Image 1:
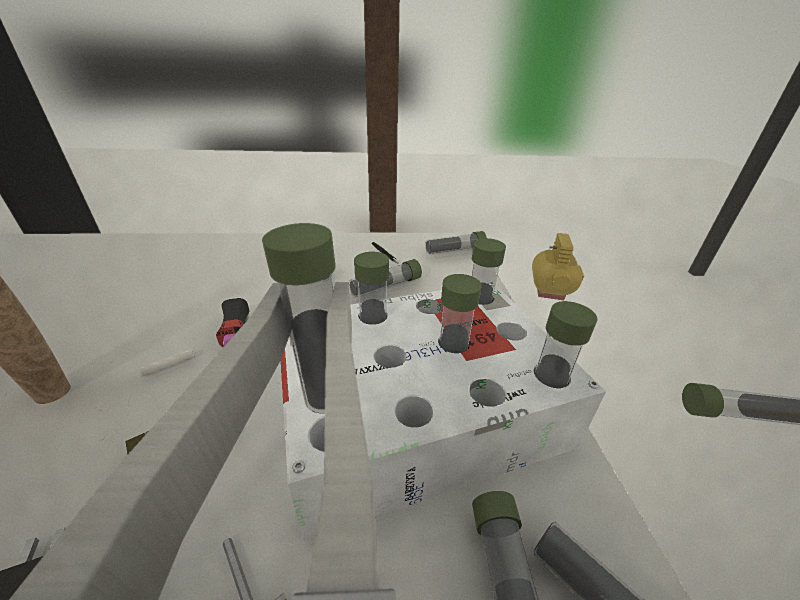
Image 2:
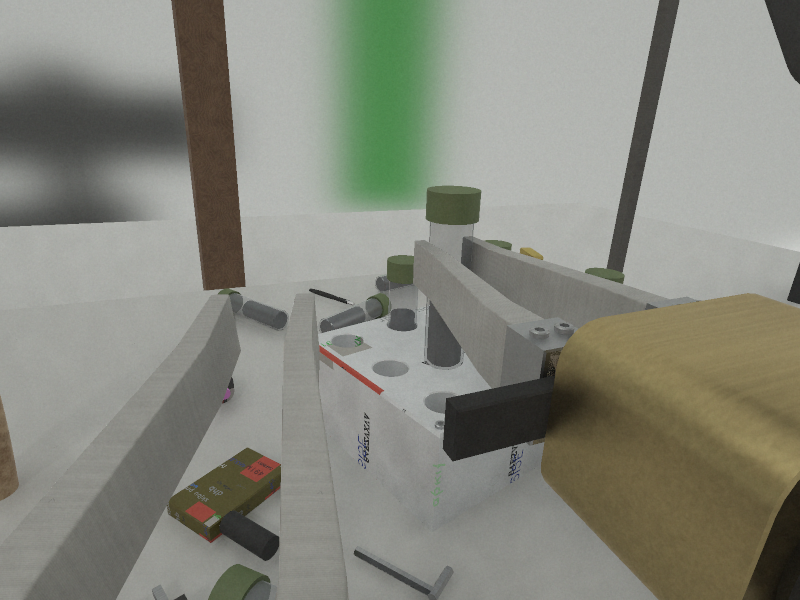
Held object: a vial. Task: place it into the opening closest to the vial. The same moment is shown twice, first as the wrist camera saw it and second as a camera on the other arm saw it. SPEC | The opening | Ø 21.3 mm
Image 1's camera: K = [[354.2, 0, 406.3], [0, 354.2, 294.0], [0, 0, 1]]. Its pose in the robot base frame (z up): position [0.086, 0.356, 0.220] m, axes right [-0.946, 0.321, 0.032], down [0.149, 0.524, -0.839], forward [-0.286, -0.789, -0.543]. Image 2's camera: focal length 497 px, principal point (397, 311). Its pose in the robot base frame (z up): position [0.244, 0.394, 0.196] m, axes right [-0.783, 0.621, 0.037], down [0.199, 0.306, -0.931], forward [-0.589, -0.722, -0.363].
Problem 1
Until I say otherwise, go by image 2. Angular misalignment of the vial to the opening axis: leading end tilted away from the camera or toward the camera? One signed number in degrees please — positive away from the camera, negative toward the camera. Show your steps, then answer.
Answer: If it were straight, the vial would be seen about 63° from end-on
It's seen about 62° from end-on
Its rear end leans 63 - 62 = 1° toward the camera, so its leading end points away from the camera
Final answer: 1
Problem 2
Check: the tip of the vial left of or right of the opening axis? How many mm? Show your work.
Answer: Leading end at (443, 361), opening at (444, 401)
Gap along the axis ≈ 22.2 mm
Pushed straight in, it lands at (440, 398)
Its miss has a component of 4.4 px left
Scale that way ≈ 1.91 px/mm
Offset = 4.4 / 1.91 = 2.3 mm
Final answer: 2.3 mm left
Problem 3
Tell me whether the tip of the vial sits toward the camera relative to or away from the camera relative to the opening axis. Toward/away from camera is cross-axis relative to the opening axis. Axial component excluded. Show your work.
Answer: Image 2: leading end at (443, 361), opening at (444, 401)
Image 1: leading end at (325, 397), opening at (330, 432)
Let g be the gap along the axis, d the offset away from image 2's camera, and s the offset to the right in image 2
s ≈ -2.3 mm
In image 2 it looks 20.4 mm out along the axis: 0.85 g + 0.52 d = 20.4
In image 1 it looks 0.2 mm across the axis (right is positive): 0.69 d + 0.72 s = 0.2
Solving: g = 22.4 mm, d = 2.7 mm
Final answer: Away
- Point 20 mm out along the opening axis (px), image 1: (326, 406)
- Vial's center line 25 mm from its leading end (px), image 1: (319, 360)
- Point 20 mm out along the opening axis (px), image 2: (447, 367)
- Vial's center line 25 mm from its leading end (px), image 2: (446, 316)
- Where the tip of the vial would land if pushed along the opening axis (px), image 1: (329, 426)
